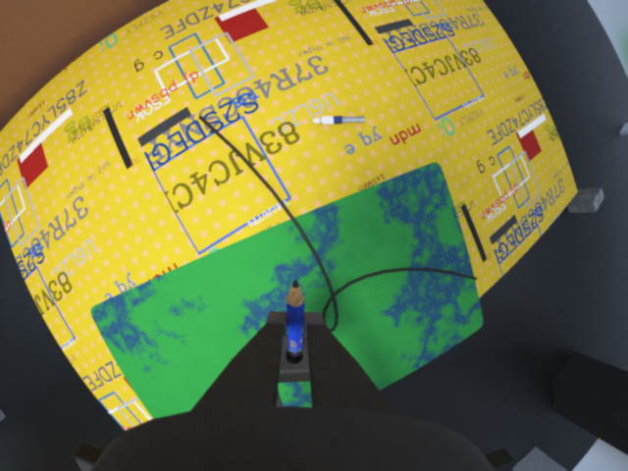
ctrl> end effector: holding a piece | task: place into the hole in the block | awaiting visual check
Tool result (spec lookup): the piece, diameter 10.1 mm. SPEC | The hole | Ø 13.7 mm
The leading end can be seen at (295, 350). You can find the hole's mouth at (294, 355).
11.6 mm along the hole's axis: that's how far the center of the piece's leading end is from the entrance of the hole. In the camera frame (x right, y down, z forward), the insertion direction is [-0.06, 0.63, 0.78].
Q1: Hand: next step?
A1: It's lined up and straight, so push it straight in.
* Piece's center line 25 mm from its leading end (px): (295, 340)
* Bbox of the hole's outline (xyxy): [285, 347, 302, 363]
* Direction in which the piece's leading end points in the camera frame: [-0.06, 0.62, 0.78]
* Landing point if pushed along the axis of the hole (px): (294, 354)
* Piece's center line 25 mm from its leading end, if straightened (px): (295, 340)
